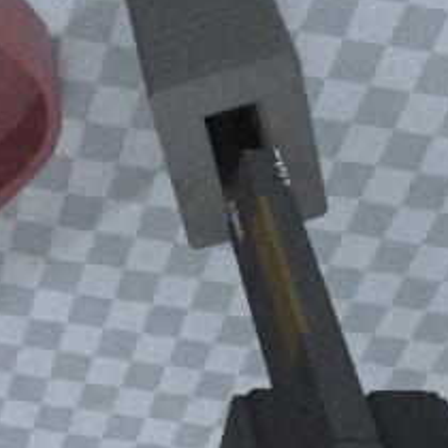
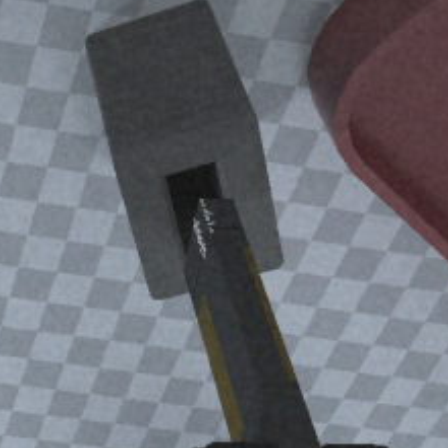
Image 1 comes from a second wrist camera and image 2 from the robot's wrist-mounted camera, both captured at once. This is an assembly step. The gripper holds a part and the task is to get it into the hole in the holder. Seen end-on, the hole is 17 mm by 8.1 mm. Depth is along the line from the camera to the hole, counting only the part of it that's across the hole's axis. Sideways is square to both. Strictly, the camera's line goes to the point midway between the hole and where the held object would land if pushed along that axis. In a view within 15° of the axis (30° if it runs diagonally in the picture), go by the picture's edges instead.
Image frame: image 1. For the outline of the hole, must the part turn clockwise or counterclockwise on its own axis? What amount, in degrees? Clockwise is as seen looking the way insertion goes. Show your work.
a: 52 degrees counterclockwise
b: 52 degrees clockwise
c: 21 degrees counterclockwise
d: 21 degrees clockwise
Across its tip, its midline runs from (238, 185) to (263, 186)
Matched to the hole, that would run from (238, 189) to (263, 182)
So it's rolled about 21° clockwise
Final answer: c
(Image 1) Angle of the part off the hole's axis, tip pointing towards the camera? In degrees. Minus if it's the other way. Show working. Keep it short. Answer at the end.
If it were straight, the part would be seen about 37° from end-on
It's seen about 36° from end-on
Its tail end leans 37 - 36 = 1° towards the camera, so its tip points away from the camera
Final answer: -1
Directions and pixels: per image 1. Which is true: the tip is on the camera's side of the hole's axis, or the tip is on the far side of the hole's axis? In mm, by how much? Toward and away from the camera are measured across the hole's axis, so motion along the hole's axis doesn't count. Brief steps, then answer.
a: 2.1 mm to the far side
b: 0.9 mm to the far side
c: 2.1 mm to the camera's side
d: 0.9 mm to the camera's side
Image 1: tip at (250, 185), hole at (241, 157)
Image 2: tip at (206, 233), hole at (200, 213)
Let g be the gap along the axis, d the offset away from image 1's camera, and s the offset to the right in image 1
s ≈ 0.1 mm
In image 1 it looks 4.7 mm out along the axis: 0.58 g + 0.82 d = 4.7
In image 2 it looks 3.3 mm out along the axis: 0.6 g - 0.8 d = 3.3
Solving: g = 6.8 mm, d = 0.9 mm
Final answer: b
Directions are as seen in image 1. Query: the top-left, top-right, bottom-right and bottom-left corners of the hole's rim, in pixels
(204, 120), (257, 105), (276, 192), (226, 205)
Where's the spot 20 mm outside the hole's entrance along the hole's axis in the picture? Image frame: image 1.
(265, 233)
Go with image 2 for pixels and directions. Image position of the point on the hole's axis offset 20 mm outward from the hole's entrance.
(224, 288)
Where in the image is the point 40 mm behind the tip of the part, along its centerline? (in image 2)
(261, 405)
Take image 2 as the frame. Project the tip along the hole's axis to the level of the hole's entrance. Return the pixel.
(199, 209)
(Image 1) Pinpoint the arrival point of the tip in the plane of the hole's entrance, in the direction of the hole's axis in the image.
(243, 161)
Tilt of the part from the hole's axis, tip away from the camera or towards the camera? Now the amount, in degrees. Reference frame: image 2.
0 degrees
